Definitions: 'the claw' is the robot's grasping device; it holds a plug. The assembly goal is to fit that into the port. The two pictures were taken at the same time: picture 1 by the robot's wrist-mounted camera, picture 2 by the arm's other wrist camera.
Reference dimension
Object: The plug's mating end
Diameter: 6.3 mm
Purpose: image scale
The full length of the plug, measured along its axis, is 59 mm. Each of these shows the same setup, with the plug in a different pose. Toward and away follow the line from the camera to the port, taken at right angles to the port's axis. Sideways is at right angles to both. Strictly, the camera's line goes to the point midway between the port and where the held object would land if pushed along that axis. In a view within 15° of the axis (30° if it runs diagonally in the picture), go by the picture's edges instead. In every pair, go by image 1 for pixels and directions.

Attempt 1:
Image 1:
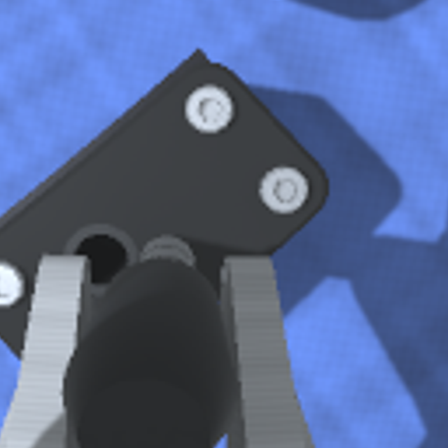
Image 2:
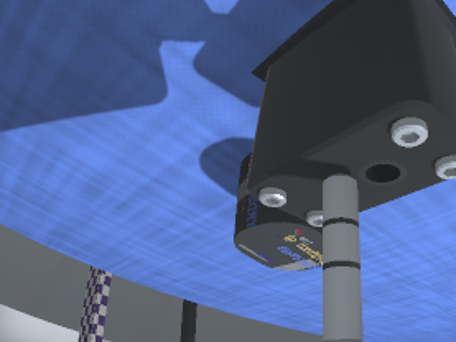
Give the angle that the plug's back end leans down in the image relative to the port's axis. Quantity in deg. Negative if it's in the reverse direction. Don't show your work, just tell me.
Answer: -1

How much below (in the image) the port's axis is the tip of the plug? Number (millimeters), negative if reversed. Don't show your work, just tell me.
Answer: -0.3

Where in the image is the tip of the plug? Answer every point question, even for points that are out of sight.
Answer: (167,260)

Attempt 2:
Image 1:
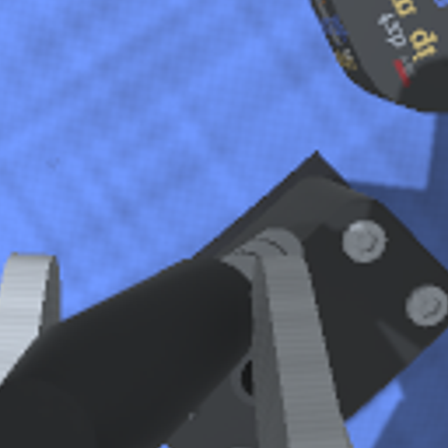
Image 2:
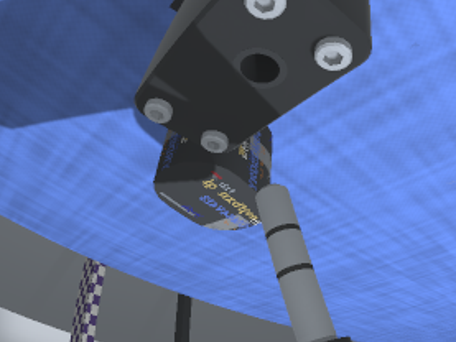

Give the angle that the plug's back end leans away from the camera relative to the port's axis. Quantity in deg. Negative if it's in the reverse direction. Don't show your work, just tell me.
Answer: -10

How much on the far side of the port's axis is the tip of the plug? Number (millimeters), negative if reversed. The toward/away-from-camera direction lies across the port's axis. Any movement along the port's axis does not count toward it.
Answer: -17.9

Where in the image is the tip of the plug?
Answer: (278,252)

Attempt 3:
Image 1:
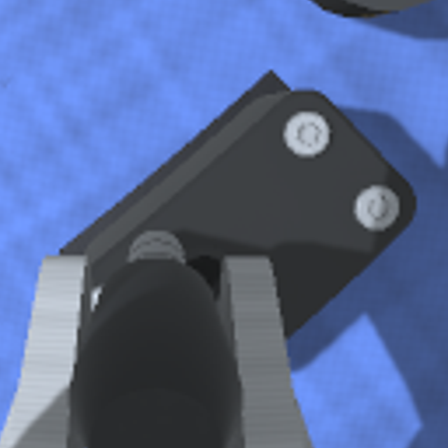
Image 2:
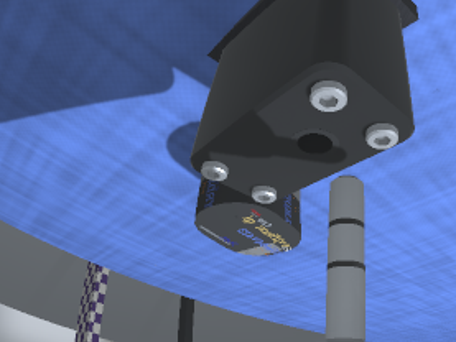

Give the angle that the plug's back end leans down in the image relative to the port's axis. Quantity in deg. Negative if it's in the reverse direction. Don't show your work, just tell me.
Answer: 0

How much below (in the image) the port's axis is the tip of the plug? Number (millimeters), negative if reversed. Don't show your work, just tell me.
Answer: -4.4

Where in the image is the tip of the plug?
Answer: (156,254)

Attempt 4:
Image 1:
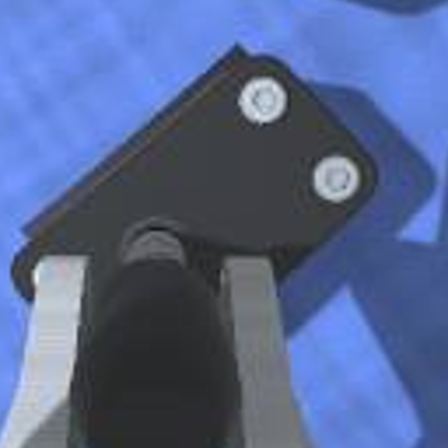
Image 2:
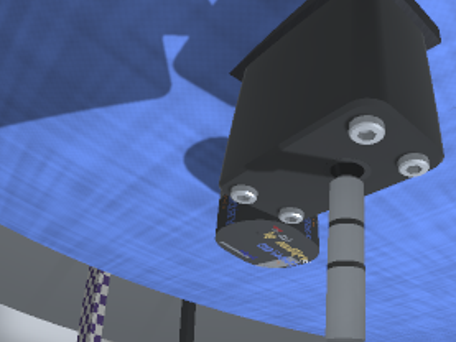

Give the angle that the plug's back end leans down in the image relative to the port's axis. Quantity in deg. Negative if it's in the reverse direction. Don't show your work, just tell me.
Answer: 0

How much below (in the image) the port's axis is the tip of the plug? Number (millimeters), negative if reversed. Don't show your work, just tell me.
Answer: 0.0

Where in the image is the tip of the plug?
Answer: (156,254)

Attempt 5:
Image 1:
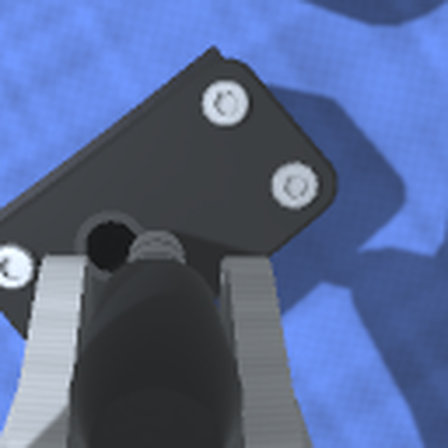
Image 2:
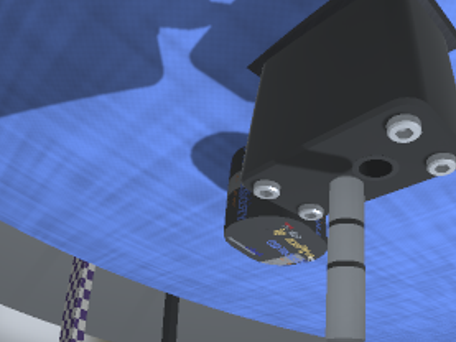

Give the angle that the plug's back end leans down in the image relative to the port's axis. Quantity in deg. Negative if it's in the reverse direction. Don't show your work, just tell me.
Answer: 0

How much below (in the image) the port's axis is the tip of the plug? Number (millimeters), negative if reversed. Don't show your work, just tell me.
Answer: 0.4

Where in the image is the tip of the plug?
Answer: (156,254)
